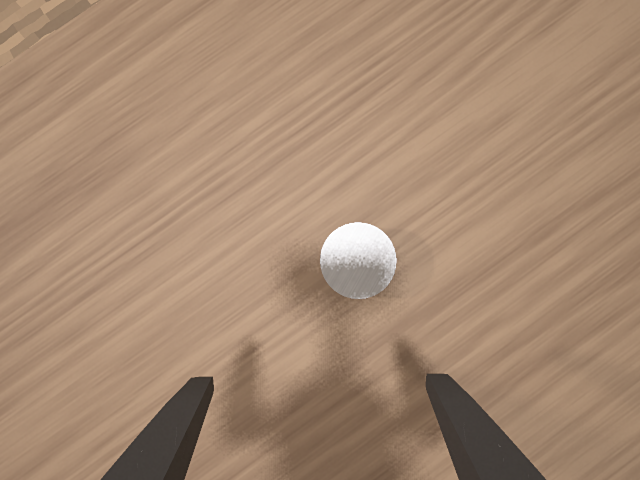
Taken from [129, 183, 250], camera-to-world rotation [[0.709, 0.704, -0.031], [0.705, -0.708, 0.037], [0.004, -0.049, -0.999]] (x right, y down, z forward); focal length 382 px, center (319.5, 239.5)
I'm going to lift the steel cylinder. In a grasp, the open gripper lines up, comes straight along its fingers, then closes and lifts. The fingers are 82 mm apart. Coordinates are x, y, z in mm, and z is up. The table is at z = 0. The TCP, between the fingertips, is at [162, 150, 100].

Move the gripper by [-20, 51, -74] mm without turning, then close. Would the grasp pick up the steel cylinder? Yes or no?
Yes

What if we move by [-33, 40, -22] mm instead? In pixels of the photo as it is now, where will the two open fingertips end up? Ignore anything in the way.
[238, 249] and [421, 247]

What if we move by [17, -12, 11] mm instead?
[214, 450] and [444, 446]
